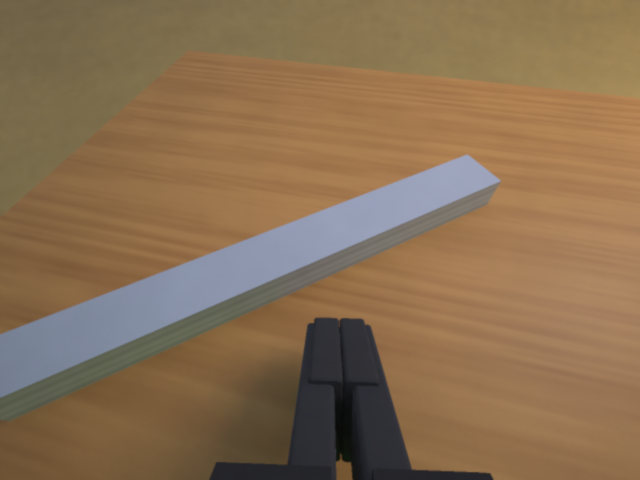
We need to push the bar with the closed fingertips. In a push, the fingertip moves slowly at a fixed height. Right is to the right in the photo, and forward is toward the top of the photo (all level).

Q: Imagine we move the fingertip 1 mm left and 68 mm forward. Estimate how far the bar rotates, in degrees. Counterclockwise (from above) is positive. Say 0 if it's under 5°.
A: 17

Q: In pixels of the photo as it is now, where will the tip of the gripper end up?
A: [330, 207]

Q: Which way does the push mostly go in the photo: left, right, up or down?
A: up
